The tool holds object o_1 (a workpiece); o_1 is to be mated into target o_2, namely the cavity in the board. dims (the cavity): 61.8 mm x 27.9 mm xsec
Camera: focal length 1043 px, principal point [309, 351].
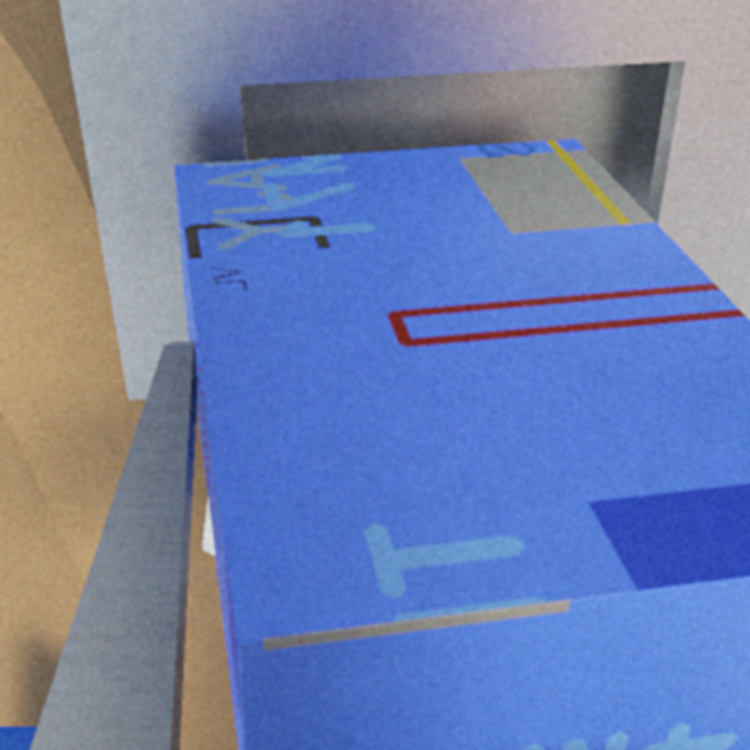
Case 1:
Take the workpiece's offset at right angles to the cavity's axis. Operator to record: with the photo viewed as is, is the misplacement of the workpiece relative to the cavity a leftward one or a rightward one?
Leftward
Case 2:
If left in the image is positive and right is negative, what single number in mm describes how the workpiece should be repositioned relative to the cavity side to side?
-14 mm
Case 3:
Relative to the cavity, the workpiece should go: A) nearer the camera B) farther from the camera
A
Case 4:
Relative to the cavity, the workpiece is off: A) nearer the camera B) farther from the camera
B
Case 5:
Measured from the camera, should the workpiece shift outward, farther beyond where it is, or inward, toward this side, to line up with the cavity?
Inward
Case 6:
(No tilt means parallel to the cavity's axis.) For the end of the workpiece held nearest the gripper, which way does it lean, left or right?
right
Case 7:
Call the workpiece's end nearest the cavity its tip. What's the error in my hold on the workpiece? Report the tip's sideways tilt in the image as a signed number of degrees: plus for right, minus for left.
-6°
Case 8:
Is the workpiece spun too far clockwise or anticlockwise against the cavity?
clockwise
